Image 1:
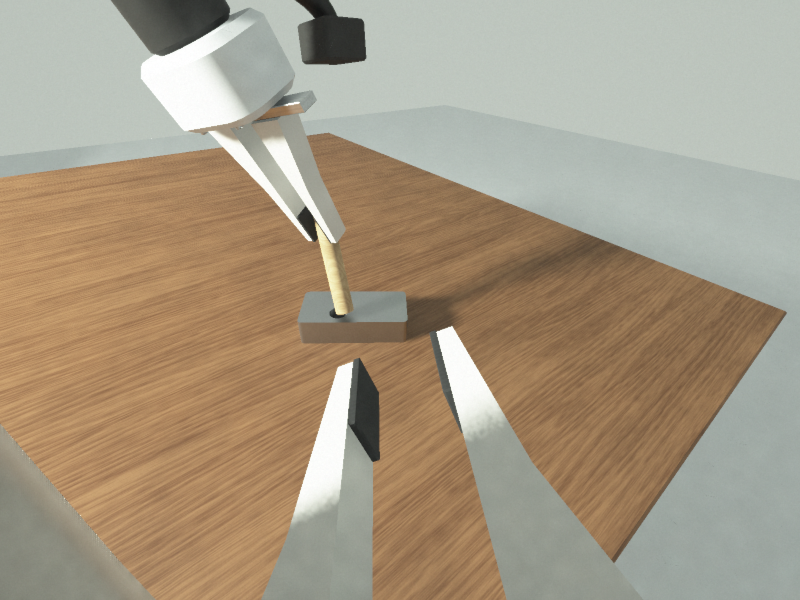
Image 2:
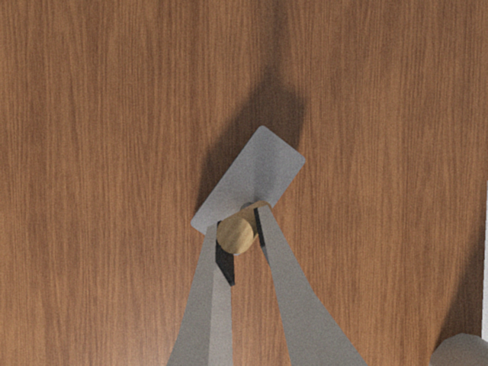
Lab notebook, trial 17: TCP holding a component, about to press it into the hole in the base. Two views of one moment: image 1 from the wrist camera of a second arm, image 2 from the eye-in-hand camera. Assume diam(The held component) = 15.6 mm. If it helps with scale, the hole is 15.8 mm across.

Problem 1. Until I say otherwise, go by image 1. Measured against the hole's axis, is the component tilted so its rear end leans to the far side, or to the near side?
Far side
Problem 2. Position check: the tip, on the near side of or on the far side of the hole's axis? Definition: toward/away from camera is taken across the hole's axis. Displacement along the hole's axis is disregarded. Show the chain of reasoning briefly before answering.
Image 1: tip at (344, 310), hole at (338, 312)
Image 2: tip at (262, 210), hole at (249, 212)
Let g be the gap along the axis, d the offset away from image 1's camera, and s the offset to the right in image 1
s ≈ 5.9 mm
In image 1 it looks 1.0 mm out along the axis: 0.79 g + 0.61 d - 0.01 s = 1.0
In image 2 it looks 5.8 mm out along the axis: 0.22 g - 0.92 d - 0.32 s = 5.8
Solving: g = 6.6 mm, d = -6.8 mm
=> Near side
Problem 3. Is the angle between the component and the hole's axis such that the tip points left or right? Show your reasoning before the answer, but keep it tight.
Tip at (344, 310)
50 mm back along its center line: (332, 255)
If it were straight, that would be at (340, 261)
The difference has a component of 7.8 px left
At about 1.25 px/mm, that's 7.8 / 1.25 = 6.2 mm
Its rear end leans asin(6.2 / 50) = 7° that way, so its tip points right
=> Right
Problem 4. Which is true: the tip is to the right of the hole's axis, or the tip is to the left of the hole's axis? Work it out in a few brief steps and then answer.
Tip at (344, 310), hole at (338, 312)
Gap along the axis ≈ 6.6 mm
Pushed straight in, it lands at (345, 316)
Its miss has a component of 6.8 px right
Scale that way ≈ 1.15 px/mm
Offset = 6.8 / 1.15 = 5.9 mm
=> Right
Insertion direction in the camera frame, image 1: [-0.02, 0.81, 0.58]
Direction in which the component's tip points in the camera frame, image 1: [0.16, 0.93, 0.32]
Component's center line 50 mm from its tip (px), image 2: (250, 221)
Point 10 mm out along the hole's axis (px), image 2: (251, 214)
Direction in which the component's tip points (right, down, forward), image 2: [0.21, 0.00, 0.98]
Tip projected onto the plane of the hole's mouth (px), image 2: (260, 209)
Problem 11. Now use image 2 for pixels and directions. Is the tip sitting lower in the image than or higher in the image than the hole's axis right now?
Higher
